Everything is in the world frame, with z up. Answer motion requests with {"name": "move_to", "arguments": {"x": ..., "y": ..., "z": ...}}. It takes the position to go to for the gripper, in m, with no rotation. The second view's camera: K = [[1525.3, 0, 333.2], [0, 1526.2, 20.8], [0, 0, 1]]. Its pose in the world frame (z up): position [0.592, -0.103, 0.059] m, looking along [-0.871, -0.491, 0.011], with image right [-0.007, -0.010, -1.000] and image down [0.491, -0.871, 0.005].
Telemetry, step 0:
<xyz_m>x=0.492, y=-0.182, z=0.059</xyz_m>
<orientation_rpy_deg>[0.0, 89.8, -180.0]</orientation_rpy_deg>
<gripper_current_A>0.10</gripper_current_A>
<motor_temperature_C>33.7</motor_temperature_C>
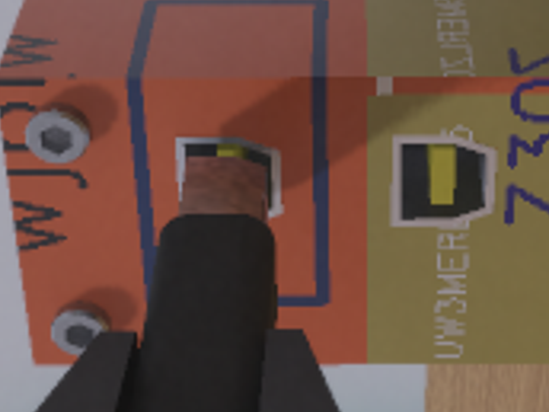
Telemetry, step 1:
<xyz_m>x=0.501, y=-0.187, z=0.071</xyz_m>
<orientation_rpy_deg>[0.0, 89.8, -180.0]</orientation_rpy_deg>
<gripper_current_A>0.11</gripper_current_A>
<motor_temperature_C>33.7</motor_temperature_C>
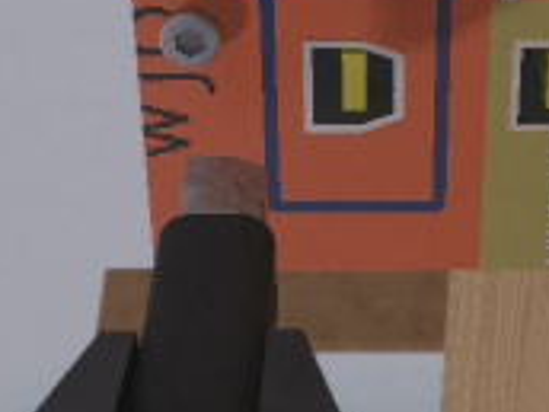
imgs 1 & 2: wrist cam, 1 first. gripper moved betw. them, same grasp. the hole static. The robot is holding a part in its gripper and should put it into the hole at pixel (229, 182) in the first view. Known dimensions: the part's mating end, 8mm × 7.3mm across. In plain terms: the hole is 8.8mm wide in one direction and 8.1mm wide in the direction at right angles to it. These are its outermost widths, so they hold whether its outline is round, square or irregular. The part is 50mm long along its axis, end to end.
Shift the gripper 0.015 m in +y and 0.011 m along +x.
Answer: {"name": "move_to", "arguments": {"x": 0.512, "y": -0.172, "z": 0.071}}

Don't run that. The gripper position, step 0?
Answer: x=0.492, y=-0.182, z=0.059

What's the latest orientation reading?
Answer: [0.0, 89.8, -180.0]

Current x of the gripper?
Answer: 0.501
